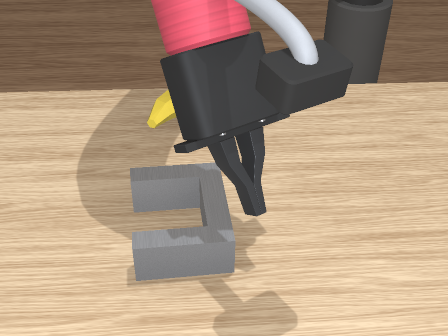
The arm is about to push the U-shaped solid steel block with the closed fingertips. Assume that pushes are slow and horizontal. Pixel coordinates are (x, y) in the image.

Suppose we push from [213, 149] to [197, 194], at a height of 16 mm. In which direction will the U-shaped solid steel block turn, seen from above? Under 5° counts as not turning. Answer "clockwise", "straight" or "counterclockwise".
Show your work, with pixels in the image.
In the image, it goes mostly down.
The center of mass is at [190, 217].
The push's line passes through the center of mass.
Pushing down, through the center of mass, slides it with almost no turn.
Answer: straight
